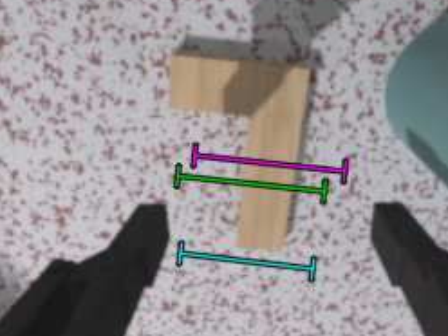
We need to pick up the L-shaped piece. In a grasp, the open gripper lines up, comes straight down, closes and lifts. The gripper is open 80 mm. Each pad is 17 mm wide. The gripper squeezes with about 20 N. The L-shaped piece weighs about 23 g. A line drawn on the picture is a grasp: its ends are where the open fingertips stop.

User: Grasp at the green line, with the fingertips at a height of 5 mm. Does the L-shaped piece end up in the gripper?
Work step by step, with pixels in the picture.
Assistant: Open fingertips: (177, 176) and (324, 191)
Way in: clear.
The fingers overlap it by 5 mm from their tips.
Width at the pads: 27 mm
Once gripped, the pads press on it head-on.
Weight: about 23 g
Center of mass: (254, 142), 26 mm horizontally from the middle of where it's gripped
The pads can hold that.
Answer: Yes
